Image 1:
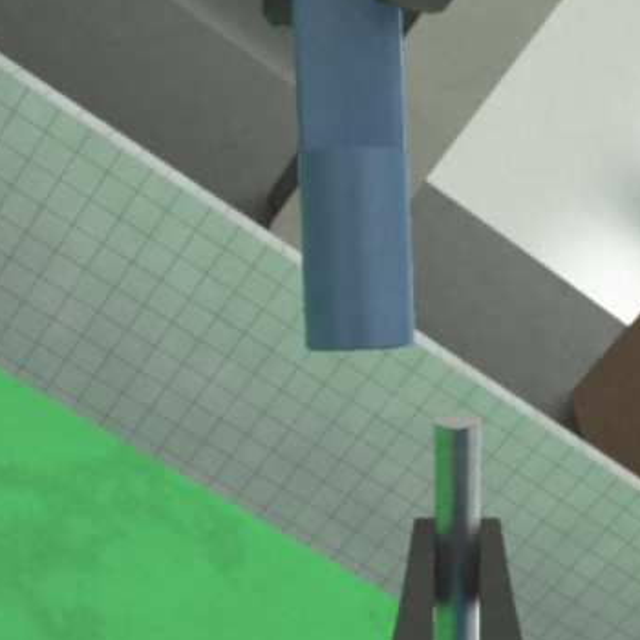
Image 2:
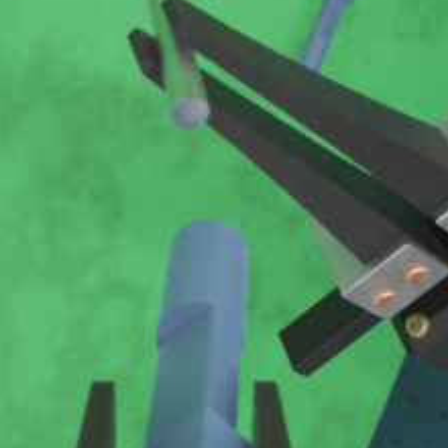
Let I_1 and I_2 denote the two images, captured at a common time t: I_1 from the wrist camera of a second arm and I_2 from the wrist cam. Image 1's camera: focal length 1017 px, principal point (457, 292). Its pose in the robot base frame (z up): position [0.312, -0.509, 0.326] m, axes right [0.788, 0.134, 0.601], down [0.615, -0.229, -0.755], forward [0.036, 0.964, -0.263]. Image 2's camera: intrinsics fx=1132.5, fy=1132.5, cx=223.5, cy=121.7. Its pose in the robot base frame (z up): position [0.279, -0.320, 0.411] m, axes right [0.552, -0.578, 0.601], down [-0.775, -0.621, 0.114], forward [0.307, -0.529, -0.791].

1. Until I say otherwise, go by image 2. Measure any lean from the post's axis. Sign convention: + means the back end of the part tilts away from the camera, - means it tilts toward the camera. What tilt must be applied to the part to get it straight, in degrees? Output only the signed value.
+11
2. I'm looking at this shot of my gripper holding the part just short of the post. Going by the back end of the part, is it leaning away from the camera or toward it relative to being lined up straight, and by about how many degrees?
Toward the camera, 11°
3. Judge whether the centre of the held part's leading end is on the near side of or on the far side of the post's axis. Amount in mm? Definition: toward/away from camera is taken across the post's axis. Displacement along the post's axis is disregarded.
Far side, 15 mm
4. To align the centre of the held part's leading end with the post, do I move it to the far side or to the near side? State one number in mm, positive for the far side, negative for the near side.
-15
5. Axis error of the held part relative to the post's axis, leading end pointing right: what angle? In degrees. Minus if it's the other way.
10
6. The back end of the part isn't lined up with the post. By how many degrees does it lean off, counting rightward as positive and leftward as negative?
-10°
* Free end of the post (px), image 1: (457, 419)
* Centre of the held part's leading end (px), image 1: (360, 347)
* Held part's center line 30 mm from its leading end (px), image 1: (349, 51)
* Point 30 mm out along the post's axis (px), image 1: (457, 158)
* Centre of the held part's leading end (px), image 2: (209, 252)
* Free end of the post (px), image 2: (190, 113)
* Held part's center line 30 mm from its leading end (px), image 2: (194, 395)
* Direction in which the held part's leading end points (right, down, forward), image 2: [0.04, -0.44, 0.89]
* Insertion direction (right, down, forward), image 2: [-0.15, -0.57, 0.81]
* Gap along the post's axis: 12 mm
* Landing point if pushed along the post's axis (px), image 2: (197, 196)
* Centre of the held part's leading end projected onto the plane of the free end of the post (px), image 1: (363, 460)
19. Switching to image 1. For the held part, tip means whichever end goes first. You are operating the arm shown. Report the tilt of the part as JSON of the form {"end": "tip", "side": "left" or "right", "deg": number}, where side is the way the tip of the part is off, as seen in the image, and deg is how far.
{"end": "tip", "side": "right", "deg": 2}
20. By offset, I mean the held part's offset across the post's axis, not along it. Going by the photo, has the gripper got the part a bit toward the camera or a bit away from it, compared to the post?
A bit toward the camera, 11 mm.
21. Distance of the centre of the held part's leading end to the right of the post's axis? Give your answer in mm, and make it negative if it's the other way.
-10
